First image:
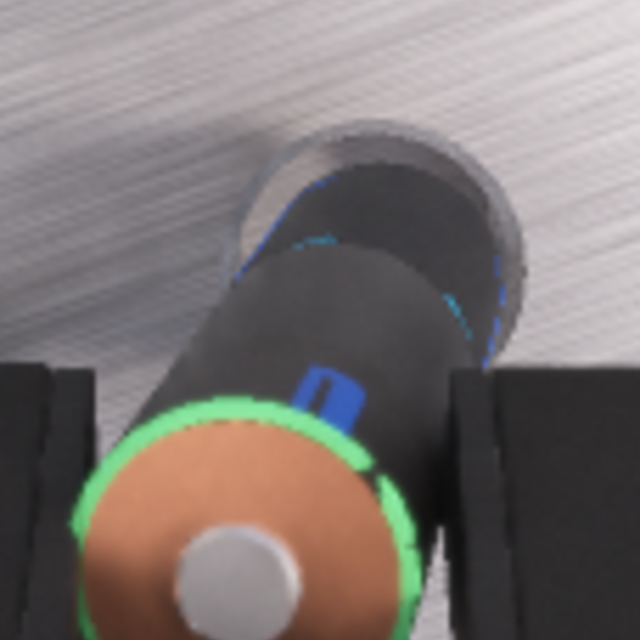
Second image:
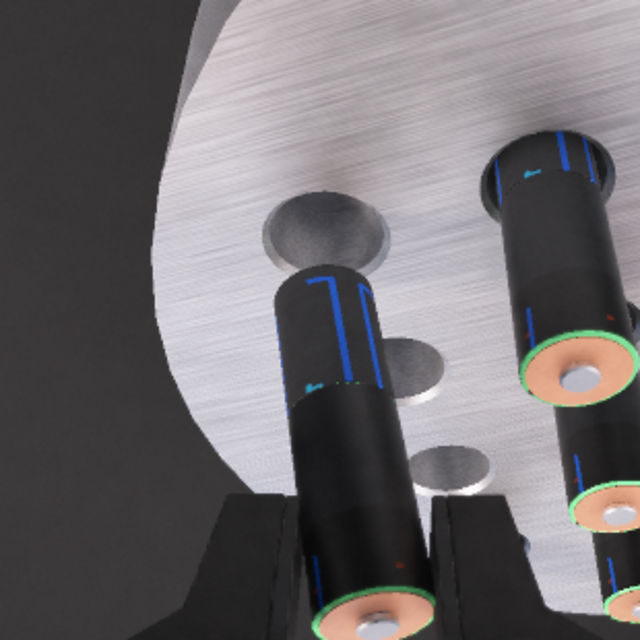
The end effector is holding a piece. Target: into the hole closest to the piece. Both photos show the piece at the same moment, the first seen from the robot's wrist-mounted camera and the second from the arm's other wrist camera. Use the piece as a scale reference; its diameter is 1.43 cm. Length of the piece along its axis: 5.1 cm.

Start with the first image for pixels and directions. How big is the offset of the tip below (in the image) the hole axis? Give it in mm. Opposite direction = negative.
-1.8
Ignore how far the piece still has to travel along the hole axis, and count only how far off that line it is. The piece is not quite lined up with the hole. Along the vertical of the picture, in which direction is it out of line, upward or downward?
Upward
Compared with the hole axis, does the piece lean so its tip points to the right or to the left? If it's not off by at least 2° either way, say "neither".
Right
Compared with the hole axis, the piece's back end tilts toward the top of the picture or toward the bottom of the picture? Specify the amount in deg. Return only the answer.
0°
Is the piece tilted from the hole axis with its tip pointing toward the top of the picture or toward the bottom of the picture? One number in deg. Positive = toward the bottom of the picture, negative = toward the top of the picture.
0
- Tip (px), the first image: (382, 282)
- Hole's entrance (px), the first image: (373, 272)
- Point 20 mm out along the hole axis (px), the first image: (386, 356)
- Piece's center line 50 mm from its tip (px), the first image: (240, 578)
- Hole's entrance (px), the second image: (326, 240)
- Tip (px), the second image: (323, 298)
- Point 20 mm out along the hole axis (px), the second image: (321, 342)
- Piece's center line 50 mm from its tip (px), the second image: (376, 620)
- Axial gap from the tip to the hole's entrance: 10.2 mm
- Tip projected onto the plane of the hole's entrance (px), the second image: (325, 249)
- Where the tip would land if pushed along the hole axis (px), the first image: (376, 244)
